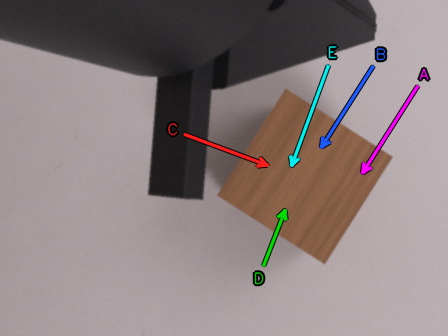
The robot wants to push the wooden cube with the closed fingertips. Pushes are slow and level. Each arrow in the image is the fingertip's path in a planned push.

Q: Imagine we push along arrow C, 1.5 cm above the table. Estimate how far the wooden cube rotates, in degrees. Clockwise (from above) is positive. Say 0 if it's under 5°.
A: 0
